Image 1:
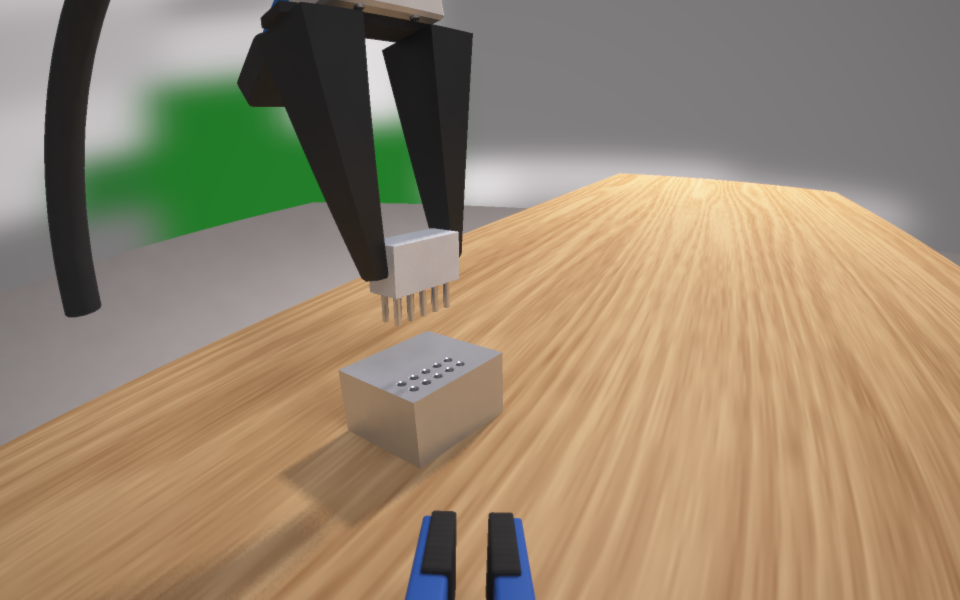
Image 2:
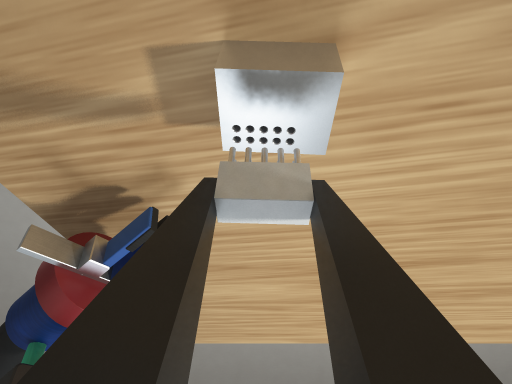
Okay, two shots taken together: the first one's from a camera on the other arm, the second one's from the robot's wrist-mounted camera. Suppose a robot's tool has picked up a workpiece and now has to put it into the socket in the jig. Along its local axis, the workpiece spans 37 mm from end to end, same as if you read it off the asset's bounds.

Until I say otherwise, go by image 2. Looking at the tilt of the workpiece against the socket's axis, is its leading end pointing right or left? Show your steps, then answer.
Leading end at (264, 155)
30 mm back along its center line: (263, 200)
If it were straight, that would be at (261, 200)
The difference has a component of 1.9 px right
At about 2.25 px/mm, that's 1.9 / 2.25 = 0.8 mm
Its rear end leans asin(0.8 / 30) = 2° that way, so its leading end points left
So: Left

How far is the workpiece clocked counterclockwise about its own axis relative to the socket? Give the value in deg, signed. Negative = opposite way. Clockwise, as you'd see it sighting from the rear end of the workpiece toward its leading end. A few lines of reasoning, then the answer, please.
Across its leading end, its midline runs from (230, 155) to (298, 156)
Matched to the socket, that would run from (230, 155) to (298, 156)
So it's rolled about 0°
So: 0

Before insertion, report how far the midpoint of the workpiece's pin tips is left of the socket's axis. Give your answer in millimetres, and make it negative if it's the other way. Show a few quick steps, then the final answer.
Leading end at (264, 155), socket at (263, 135)
Gap along the axis ≈ 28.0 mm
Pushed straight in, it lands at (266, 123)
Its miss has a component of 2.2 px right
Scale that way ≈ 1.72 px/mm
Offset = 2.2 / 1.72 = 1.3 mm
So: -1.3

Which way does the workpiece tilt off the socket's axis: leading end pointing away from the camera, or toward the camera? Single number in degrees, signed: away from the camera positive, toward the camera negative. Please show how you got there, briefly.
Leading end at (264, 155)
30 mm back along its center line: (263, 200)
If it were straight, that would be at (261, 200)
The difference has a component of 0.4 px away from the camera
At about 1.47 px/mm, that's 0.4 / 1.47 = 0.3 mm
Its rear end leans asin(0.3 / 30) = 1° that way, so its leading end points toward the camera
So: -1

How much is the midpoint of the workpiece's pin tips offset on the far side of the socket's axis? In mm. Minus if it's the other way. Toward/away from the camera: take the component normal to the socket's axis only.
-8.2

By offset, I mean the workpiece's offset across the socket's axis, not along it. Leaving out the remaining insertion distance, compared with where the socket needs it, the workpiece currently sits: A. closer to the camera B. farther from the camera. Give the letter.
A
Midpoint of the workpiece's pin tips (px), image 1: (417, 313)
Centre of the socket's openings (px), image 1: (431, 373)
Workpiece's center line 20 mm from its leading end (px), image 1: (415, 272)
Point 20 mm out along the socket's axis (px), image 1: (428, 334)
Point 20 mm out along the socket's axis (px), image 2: (261, 157)
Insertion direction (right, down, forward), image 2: [0.06, -0.74, 0.67]
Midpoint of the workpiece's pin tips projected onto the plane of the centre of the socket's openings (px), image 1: (421, 368)

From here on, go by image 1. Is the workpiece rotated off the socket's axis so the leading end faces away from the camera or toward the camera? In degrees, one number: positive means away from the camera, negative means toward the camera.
-1

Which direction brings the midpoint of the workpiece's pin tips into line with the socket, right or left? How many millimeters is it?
4.6 mm right

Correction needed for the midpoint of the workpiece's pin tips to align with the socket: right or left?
Right
